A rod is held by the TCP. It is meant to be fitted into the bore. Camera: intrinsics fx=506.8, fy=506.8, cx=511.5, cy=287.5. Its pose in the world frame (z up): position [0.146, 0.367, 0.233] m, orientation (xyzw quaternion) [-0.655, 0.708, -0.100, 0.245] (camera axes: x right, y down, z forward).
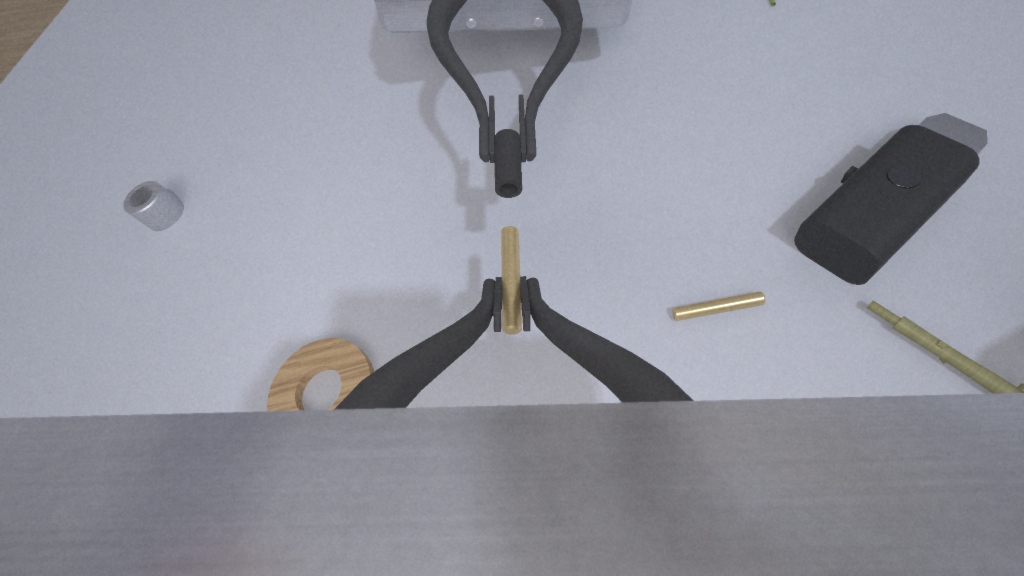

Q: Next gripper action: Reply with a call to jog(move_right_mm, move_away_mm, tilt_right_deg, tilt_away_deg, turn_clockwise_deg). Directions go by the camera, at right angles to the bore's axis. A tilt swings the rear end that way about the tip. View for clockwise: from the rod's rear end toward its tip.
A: jog(-0.1, 0.1, 0, 0, 0)
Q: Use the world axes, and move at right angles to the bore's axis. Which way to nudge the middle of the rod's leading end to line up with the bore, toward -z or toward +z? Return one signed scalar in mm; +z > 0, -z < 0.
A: 0
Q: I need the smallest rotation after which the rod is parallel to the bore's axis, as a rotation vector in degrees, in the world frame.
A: [0, 0, 0]
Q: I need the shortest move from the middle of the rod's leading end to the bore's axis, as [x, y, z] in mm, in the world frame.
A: [0.0, 0.1, -0.1]
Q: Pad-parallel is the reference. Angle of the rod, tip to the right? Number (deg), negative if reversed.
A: 0.0
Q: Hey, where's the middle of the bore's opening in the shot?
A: (508, 189)
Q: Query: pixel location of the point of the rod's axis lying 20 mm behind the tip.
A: (511, 283)
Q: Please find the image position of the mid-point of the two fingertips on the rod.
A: (511, 284)
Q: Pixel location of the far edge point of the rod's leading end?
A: (509, 233)
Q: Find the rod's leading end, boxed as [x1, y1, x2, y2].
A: [502, 225, 516, 233]
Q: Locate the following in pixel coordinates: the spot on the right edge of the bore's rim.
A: (517, 189)
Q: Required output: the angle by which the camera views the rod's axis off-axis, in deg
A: 55.1°
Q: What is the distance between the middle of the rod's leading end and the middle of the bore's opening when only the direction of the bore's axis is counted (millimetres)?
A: 17 mm
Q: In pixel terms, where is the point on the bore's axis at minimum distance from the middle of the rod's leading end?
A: (509, 230)
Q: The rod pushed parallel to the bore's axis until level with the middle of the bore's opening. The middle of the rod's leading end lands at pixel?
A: (508, 189)
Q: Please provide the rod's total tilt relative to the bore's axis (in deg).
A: 0.0°
